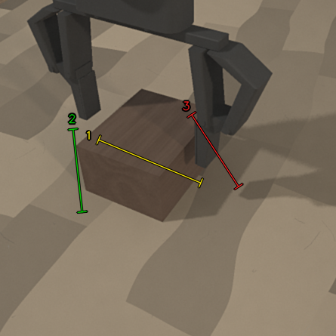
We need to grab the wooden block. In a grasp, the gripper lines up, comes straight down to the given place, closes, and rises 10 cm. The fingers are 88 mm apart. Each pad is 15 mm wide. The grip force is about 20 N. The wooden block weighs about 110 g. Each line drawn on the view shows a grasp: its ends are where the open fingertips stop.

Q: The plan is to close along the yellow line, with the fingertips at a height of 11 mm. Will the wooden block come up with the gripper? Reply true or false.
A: true
